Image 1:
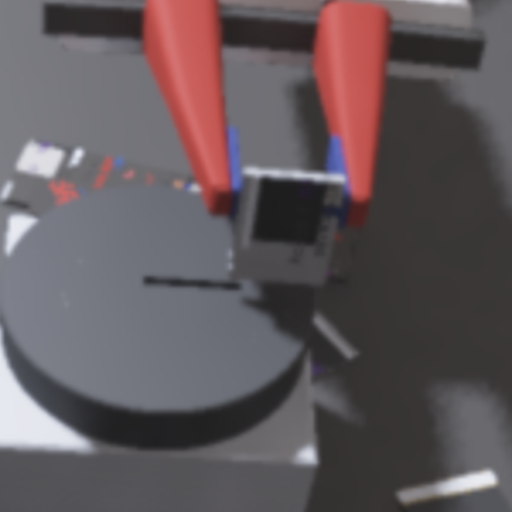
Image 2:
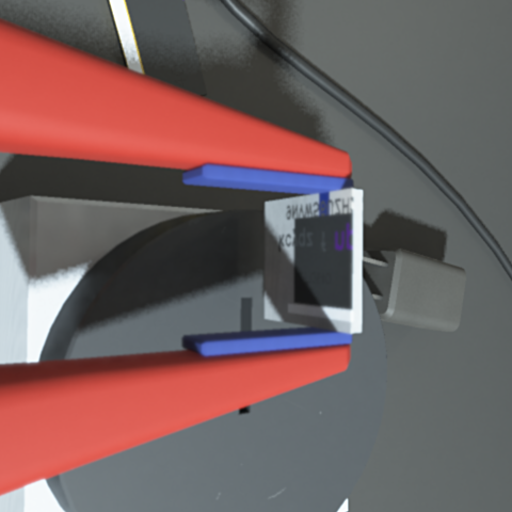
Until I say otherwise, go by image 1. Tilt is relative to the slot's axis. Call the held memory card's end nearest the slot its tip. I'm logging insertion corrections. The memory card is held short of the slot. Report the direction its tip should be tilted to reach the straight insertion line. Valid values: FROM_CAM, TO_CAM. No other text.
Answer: FROM_CAM

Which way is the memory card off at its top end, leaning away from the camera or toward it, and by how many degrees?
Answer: Away from the camera, 6°

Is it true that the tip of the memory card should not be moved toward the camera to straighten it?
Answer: Yes

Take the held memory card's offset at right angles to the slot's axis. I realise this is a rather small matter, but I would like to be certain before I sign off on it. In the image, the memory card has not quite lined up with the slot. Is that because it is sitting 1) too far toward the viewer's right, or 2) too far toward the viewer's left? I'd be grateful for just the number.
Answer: 1

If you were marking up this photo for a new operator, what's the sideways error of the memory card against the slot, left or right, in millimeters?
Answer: Right, 20.3 mm

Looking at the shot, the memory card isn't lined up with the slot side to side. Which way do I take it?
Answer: Left
